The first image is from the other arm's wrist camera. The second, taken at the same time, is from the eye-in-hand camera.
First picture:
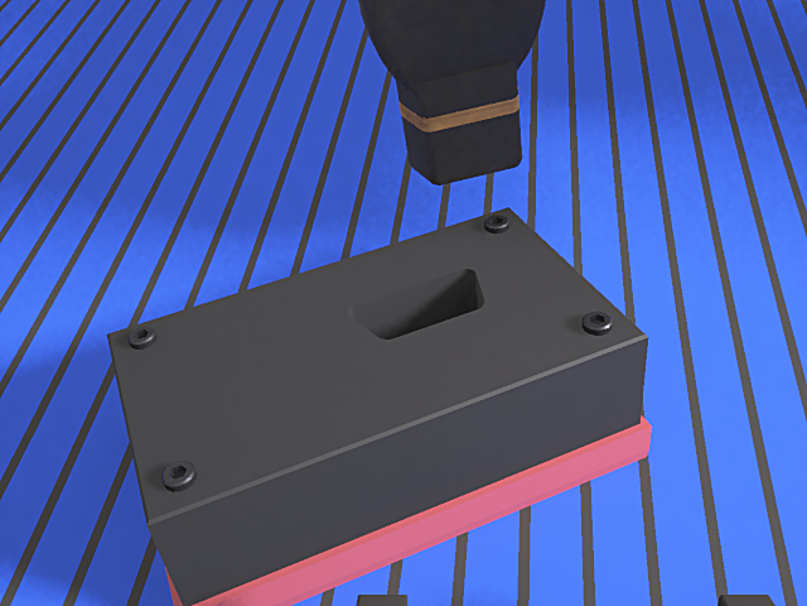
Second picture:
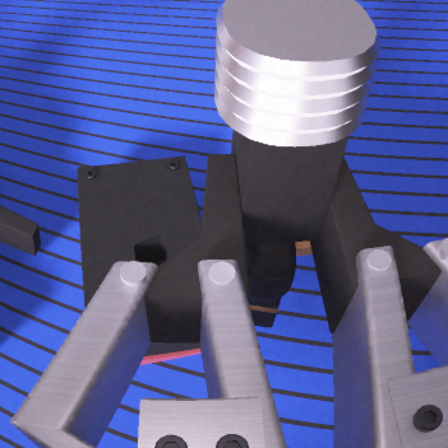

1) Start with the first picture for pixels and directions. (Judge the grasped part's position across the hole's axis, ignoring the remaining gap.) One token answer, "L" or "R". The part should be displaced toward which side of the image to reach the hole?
L
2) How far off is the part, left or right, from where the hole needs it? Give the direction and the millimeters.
10.6 mm right
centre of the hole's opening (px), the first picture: (422, 305)
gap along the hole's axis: 6.5 mm
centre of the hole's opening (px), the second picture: (153, 263)
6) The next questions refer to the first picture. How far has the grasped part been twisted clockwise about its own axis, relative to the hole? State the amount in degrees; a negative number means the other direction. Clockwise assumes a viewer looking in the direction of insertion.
11
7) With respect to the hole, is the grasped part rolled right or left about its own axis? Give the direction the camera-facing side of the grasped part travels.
left
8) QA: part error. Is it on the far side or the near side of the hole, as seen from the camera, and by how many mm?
Far side, 34.1 mm
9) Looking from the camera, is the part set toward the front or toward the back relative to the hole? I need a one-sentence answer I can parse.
It is set toward the back.
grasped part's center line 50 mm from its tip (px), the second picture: (272, 198)
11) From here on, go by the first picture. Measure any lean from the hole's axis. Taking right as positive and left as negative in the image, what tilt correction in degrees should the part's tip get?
-3°
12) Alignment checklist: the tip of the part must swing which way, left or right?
left
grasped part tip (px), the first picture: (471, 164)
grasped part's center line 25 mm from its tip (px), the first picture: (457, 37)
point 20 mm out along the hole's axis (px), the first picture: (410, 199)
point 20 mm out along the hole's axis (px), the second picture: (150, 232)
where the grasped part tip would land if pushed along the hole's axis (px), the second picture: (250, 307)
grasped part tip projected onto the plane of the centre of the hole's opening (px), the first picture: (472, 194)
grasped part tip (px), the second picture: (252, 299)
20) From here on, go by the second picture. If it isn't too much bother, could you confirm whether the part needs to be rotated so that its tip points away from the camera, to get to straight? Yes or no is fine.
Yes
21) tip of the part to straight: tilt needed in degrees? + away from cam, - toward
+3°
